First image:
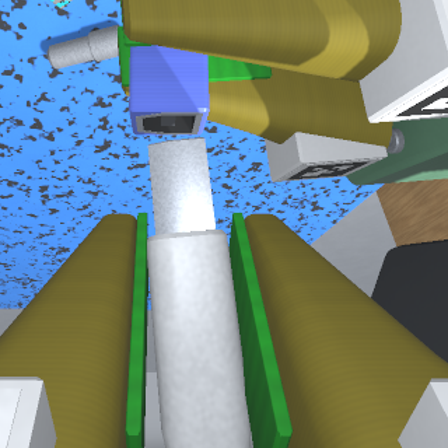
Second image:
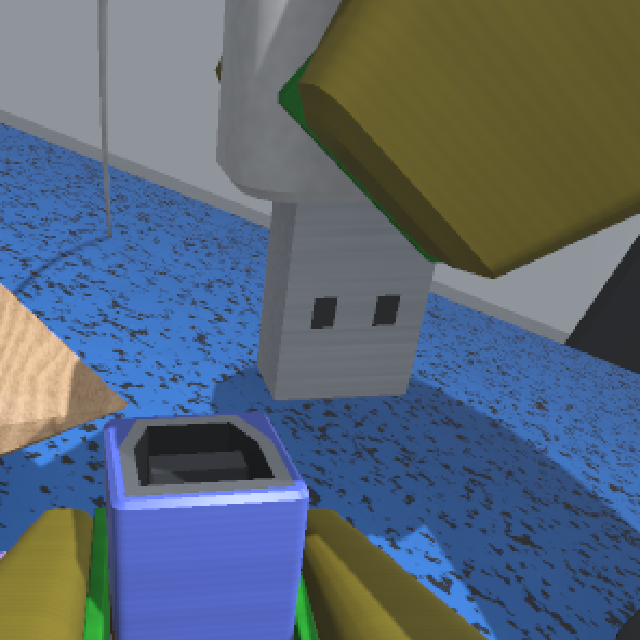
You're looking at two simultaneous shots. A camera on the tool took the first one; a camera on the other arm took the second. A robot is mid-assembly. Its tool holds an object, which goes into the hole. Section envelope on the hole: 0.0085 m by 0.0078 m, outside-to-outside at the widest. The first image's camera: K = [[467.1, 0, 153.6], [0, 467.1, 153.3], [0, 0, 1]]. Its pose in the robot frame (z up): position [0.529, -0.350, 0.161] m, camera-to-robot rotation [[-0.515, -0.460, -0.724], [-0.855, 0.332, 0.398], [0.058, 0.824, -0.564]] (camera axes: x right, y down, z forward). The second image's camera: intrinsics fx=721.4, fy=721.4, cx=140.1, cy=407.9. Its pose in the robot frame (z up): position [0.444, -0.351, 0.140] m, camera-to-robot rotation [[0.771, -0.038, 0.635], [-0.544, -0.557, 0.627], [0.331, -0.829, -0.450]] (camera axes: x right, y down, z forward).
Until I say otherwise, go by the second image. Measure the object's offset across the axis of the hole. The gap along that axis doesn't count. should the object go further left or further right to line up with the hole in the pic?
further left
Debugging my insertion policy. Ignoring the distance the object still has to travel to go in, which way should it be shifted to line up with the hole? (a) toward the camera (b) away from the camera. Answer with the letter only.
a
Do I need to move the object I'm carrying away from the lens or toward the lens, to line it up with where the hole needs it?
I need to move it toward the lens.
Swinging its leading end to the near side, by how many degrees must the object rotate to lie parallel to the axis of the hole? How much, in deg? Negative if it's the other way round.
5
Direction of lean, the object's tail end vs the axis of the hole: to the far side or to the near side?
Near side
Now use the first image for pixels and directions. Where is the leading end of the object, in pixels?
[175, 147]
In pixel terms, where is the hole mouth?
[168, 124]
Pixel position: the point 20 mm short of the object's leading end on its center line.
[191, 301]
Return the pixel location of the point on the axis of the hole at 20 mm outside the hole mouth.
[169, 257]
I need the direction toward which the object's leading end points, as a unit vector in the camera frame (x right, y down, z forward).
[-0.09, -0.96, 0.26]
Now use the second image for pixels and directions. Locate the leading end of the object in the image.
[320, 370]
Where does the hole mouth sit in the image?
[197, 451]
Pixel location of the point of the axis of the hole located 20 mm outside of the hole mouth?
[207, 134]
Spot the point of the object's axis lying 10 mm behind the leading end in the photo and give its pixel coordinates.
[344, 214]
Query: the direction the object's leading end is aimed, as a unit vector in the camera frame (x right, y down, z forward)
[0.00, 0.85, 0.53]
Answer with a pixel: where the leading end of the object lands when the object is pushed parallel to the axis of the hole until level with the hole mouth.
[311, 450]
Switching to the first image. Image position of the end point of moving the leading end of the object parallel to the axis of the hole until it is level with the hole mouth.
[174, 107]
